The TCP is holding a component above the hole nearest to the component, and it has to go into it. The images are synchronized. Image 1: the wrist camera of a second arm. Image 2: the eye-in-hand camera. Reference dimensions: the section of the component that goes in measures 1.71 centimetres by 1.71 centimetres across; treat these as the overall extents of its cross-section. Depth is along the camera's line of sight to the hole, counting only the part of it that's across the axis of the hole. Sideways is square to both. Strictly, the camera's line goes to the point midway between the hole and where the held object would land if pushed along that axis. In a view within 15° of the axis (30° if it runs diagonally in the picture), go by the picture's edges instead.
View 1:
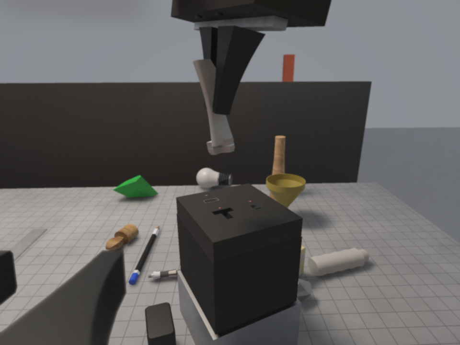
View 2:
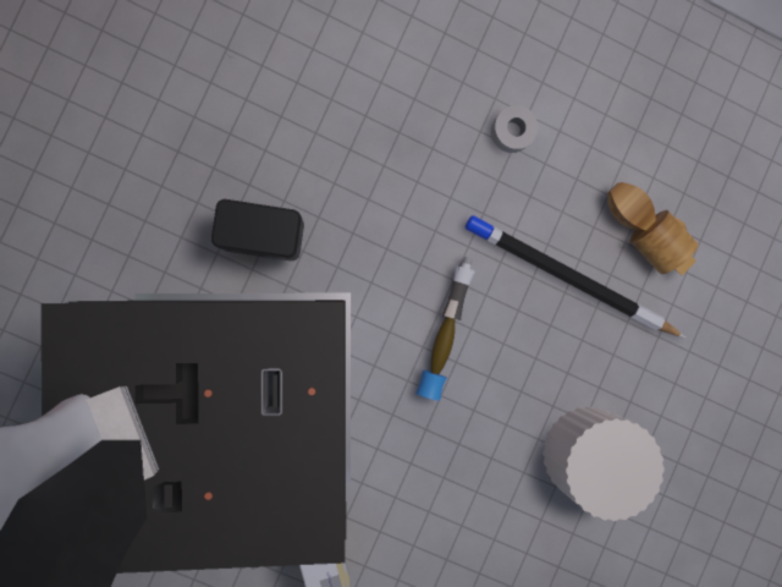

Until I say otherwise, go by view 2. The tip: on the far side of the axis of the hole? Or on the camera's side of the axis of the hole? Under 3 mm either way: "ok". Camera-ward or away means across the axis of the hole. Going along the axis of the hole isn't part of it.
ok
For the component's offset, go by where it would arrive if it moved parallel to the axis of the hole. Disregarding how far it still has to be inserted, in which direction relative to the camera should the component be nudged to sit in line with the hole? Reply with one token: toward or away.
away
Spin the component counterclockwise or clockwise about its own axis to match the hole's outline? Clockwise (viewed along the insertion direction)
clockwise
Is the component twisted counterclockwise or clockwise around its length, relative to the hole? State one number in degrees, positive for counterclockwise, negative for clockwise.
21
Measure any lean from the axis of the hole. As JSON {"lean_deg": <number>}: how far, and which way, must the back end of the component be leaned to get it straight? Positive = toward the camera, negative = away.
{"lean_deg": -13}
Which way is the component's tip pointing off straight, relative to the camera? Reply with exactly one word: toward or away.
away
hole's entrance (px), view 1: (225, 213)
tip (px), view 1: (225, 151)
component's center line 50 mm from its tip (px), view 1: (210, 84)
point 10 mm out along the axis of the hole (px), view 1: (225, 202)
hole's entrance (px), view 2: (166, 393)
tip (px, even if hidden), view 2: (99, 445)
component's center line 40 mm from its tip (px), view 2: (25, 483)
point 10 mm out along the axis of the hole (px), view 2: (155, 400)
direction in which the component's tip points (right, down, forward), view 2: [-0.27, 0.13, 0.95]
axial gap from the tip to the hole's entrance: 50.7 mm
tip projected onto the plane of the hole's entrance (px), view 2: (176, 397)
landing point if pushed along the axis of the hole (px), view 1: (225, 212)
